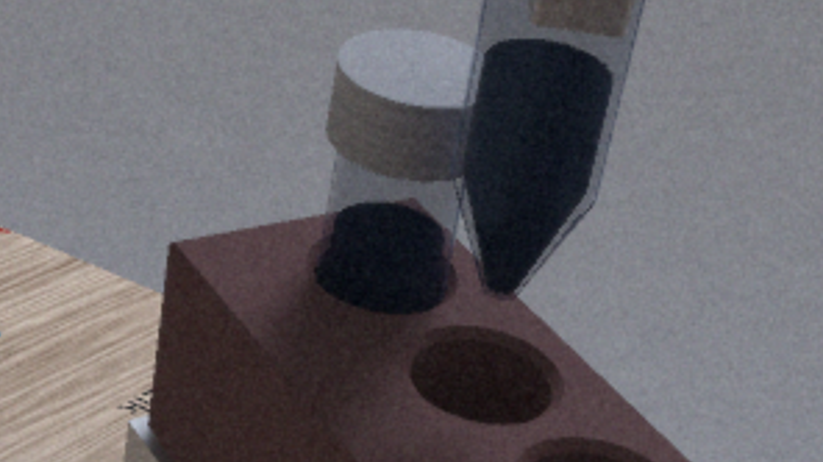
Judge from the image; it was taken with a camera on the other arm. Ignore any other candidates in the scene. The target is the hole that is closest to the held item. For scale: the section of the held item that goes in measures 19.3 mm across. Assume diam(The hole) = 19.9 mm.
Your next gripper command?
It's lined up and straight, so push it straight in.
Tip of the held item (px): [499, 290]
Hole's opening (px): [482, 373]
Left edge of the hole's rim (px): [412, 356]
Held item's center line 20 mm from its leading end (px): [527, 163]
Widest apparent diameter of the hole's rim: 145 px
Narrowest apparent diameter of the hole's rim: 82 px
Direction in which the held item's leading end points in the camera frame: [-0.10, 0.86, 0.50]
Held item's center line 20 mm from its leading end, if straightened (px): [528, 163]
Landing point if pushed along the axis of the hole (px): [481, 373]
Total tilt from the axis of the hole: 0.2°
